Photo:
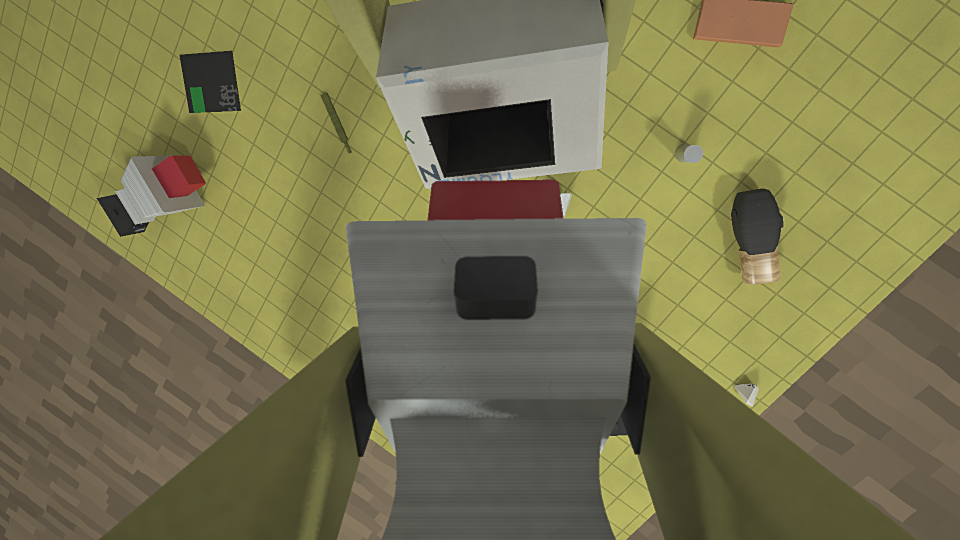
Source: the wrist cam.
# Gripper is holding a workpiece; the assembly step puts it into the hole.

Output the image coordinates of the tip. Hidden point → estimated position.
(495, 210)

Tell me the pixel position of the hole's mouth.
(492, 142)

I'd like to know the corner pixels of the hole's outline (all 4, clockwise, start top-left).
(425, 119), (547, 102), (551, 163), (446, 175)

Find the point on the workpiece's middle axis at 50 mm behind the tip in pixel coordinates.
(496, 385)

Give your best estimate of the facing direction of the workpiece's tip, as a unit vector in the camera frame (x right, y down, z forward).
[0.00, -0.78, 0.63]

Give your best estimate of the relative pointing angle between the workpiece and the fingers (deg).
28.1°

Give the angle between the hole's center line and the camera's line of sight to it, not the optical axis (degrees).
45.6°

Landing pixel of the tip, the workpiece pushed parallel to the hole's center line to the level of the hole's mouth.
(494, 149)

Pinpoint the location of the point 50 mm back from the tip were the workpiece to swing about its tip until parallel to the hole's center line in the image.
(498, 397)

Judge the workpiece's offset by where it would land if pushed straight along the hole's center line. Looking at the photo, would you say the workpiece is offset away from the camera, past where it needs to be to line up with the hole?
Yes

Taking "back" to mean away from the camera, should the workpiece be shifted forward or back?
forward

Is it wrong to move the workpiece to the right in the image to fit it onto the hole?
Yes

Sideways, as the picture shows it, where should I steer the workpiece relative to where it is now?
Further left

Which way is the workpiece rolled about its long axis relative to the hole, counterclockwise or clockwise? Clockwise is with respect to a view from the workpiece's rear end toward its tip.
Clockwise

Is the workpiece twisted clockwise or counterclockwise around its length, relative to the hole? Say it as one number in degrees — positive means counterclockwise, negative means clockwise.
-8.5

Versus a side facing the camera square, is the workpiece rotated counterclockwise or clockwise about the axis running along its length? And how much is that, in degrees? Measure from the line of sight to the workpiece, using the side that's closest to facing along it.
Counterclockwise, 0.1°

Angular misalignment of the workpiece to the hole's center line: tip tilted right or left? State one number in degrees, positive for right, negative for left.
0.3

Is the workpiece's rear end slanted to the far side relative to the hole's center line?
No
